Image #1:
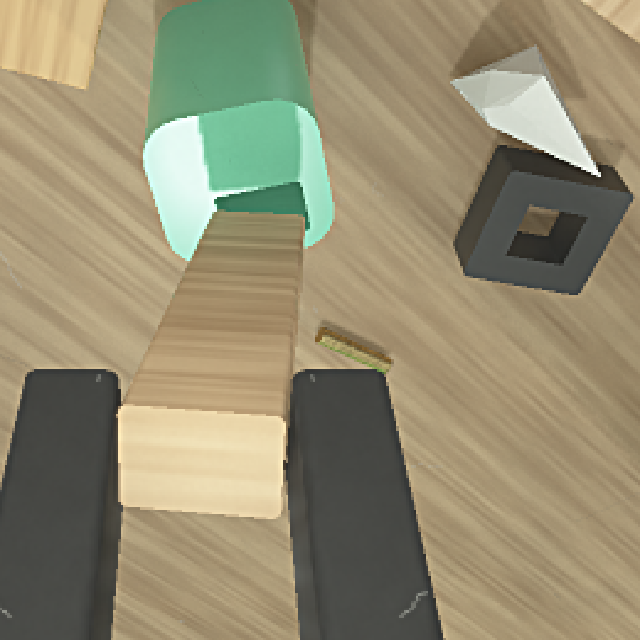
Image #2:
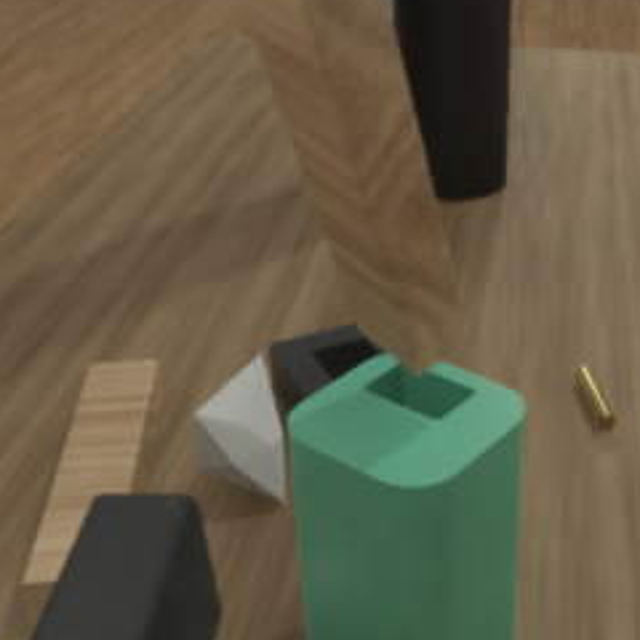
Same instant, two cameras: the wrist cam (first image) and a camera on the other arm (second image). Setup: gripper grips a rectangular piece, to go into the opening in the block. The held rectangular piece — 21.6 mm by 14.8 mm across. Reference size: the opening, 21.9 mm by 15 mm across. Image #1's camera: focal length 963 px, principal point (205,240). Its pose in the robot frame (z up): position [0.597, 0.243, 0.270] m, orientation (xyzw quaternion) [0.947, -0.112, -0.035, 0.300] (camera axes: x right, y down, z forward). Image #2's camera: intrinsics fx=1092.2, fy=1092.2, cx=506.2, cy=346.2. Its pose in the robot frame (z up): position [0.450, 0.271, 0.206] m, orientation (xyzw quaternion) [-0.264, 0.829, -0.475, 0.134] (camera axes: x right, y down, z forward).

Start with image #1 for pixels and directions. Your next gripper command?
Tilt the rectangular piece's back end 5° to the right and 20° away from the viewer, pivoting on its tip. Roll it 13° anticlockwise, as seen from its back end. Shift the rectangular piece 2 mm to the right and 4 mm away from the viewer. Then slide it straight in.
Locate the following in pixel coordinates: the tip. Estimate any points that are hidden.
(257,243)
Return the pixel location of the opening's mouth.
(262,214)
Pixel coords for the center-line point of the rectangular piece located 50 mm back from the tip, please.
(237,318)
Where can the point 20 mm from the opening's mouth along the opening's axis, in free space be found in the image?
(266,262)
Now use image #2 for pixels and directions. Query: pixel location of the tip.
(412,331)
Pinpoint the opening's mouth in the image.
(419,389)
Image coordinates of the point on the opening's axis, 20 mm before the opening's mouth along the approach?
(418,312)
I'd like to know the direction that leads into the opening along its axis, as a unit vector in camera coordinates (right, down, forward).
[-0.03, 0.86, 0.51]
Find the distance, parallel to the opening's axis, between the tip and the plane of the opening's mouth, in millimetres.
17 mm
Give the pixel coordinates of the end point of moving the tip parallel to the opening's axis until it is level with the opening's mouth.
(414,399)
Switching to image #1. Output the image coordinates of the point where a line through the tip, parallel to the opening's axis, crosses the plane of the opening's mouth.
(254,202)
